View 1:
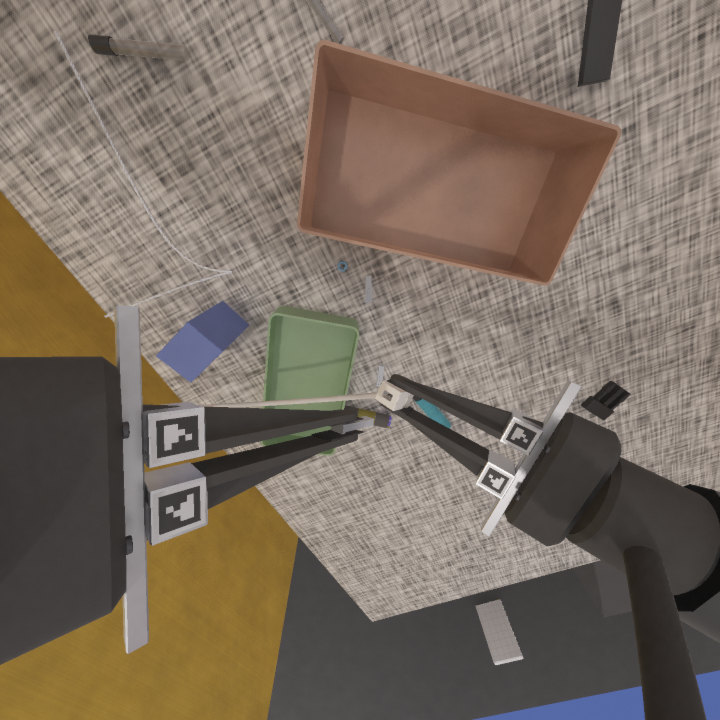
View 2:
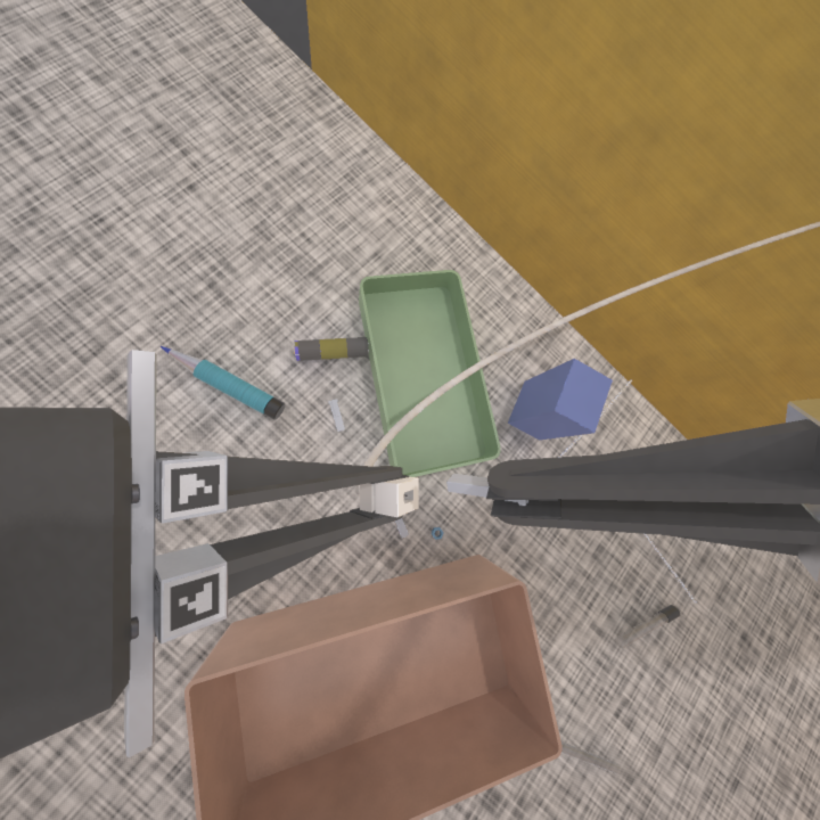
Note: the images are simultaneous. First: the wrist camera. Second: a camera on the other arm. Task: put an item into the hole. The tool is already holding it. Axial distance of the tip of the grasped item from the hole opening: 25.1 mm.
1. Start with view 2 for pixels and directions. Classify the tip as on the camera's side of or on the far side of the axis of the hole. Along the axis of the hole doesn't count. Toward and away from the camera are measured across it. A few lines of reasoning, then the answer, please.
View 2: tip at (450, 482), hole at (408, 496)
View 1: tip at (369, 420), hole at (387, 395)
Let g be the gap along the axis, d the offset away from view 2's camera, and s the offset downward in view 2
s ≈ -8.1 mm
In view 2 it looks 15.3 mm out along the axis: 0.84 g + 0.55 d + 0.02 s = 15.3
In view 1 it looks 13.0 mm across the axis (down is positive): -0.8 d - 0.61 s = 13.0
Solving: g = 25.0 mm, d = -10.1 mm
So: camera's side
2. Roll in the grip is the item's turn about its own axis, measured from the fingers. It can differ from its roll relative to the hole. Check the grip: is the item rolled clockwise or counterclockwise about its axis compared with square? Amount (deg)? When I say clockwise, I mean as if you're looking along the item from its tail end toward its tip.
clockwise, 9 degrees
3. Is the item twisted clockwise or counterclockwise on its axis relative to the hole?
counterclockwise
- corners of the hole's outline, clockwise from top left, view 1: (384, 389), (393, 395), (390, 401), (381, 396)
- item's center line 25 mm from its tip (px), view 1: (342, 426)
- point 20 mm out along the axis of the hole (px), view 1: (370, 398)
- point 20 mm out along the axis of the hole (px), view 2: (448, 502)
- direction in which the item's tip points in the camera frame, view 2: [-0.84, -0.01, 0.54]
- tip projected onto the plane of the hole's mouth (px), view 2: (398, 476)
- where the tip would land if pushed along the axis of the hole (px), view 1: (390, 414)
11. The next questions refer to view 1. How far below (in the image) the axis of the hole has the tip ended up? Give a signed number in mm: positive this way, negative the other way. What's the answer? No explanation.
13.0
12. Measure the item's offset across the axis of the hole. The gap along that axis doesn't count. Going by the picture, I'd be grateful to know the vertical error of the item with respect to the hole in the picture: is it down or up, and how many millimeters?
Down, 13.0 mm
